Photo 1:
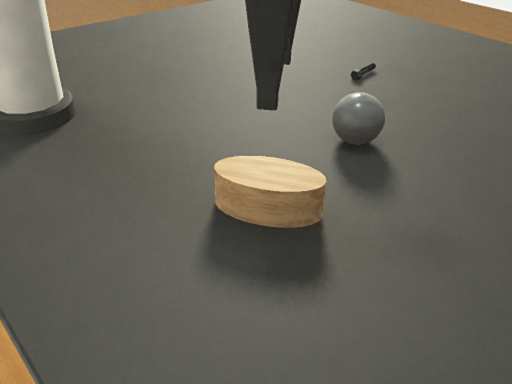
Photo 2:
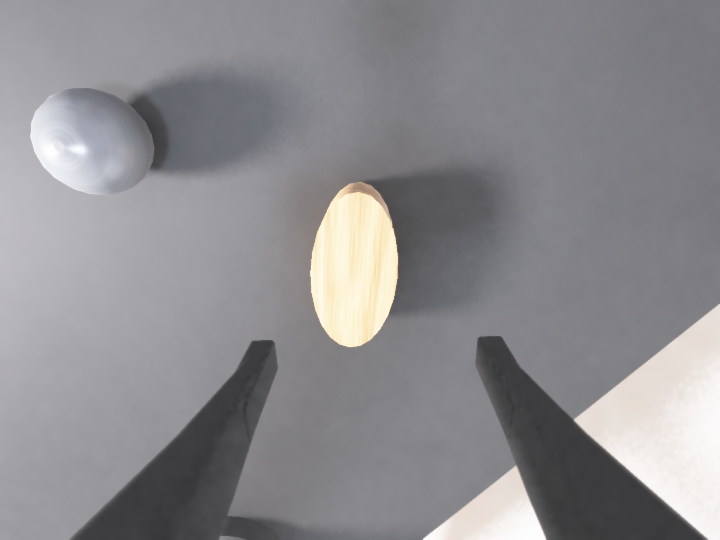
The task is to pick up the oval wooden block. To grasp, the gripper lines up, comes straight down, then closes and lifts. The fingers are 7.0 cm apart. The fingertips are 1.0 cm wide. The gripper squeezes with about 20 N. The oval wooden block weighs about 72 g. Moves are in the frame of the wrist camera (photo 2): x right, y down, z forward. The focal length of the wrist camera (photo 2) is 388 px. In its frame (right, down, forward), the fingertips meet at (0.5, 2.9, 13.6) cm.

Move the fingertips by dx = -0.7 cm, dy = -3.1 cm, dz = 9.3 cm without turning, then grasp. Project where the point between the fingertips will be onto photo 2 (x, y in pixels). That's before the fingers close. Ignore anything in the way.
(356, 266)

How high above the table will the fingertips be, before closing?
1.8 cm

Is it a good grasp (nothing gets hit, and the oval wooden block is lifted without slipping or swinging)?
Yes

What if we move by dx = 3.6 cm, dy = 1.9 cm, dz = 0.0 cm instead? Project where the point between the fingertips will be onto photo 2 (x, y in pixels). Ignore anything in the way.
(477, 406)

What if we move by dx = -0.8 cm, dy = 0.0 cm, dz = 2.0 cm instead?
(352, 342)
